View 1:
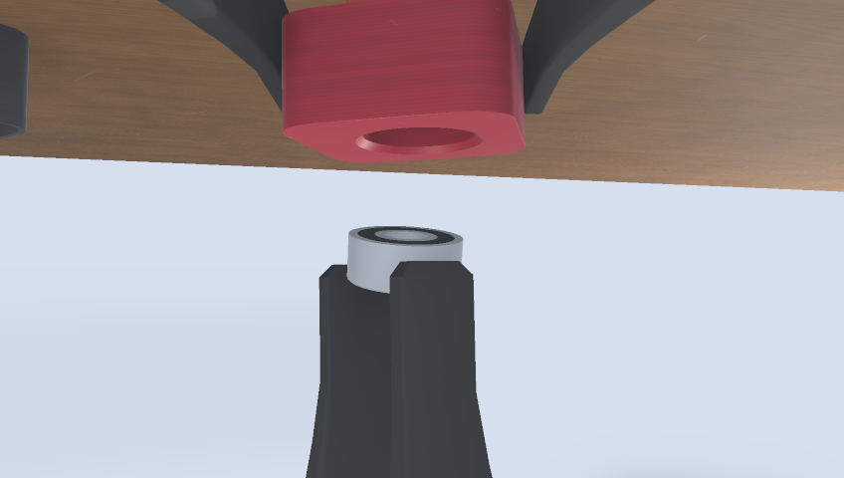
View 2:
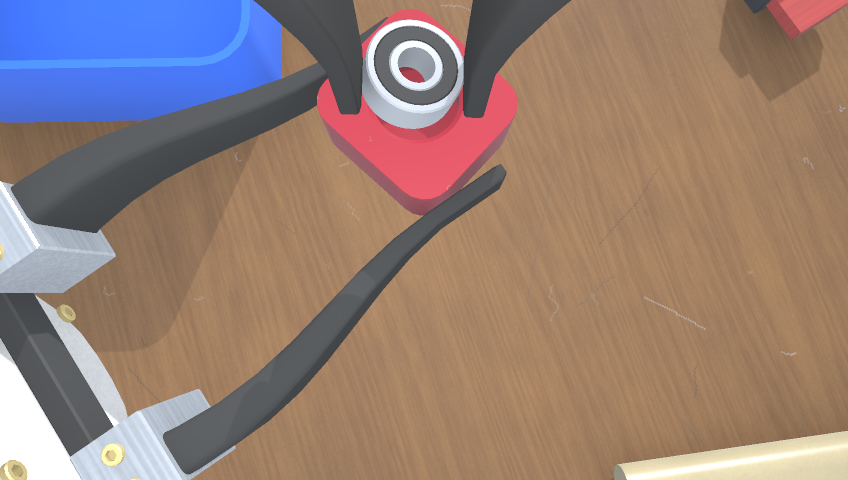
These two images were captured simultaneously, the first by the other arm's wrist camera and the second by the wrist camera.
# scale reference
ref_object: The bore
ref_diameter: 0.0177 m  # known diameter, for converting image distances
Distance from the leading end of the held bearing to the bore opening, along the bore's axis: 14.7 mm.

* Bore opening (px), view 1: (419, 142)
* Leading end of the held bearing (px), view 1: (406, 235)
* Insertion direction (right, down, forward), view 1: [-0.02, -1.00, 0.05]
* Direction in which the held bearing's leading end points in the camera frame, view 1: [0.06, -0.98, -0.18]
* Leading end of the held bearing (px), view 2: (407, 83)
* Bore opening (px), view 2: (415, 96)
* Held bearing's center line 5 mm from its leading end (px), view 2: (414, 70)
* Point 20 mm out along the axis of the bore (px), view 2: (415, 50)
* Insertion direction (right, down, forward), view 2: [-0.01, 0.16, 0.99]
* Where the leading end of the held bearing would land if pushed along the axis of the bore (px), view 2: (409, 113)
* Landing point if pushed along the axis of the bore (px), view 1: (404, 138)
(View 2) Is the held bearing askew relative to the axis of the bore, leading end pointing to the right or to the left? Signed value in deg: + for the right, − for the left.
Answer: -14
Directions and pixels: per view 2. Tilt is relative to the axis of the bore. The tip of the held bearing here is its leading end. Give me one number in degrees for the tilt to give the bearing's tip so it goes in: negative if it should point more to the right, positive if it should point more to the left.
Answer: -14°
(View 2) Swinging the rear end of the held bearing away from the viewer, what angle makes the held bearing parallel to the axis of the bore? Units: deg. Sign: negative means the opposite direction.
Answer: -3
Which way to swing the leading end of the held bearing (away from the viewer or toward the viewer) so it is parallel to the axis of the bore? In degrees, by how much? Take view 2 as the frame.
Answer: 3 degrees away
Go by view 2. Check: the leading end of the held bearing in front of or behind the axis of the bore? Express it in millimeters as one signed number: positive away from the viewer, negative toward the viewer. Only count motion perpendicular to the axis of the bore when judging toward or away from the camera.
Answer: -3.6
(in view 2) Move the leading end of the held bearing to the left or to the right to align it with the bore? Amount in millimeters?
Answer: 1.5 mm right
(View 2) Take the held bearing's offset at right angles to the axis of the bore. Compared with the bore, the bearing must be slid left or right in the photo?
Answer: Right
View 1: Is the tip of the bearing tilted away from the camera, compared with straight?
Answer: No
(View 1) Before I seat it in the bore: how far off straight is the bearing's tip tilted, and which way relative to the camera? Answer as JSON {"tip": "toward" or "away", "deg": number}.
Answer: {"tip": "toward", "deg": 13}
